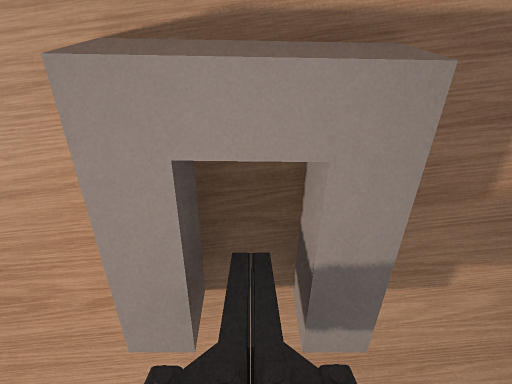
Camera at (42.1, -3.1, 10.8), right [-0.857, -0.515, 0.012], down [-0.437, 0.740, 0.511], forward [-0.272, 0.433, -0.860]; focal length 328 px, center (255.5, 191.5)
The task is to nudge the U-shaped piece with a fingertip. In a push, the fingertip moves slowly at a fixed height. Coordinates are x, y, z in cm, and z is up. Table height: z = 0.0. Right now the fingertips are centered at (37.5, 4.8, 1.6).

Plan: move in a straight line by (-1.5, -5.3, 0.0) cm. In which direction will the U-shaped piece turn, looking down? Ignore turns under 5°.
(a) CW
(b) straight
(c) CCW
c
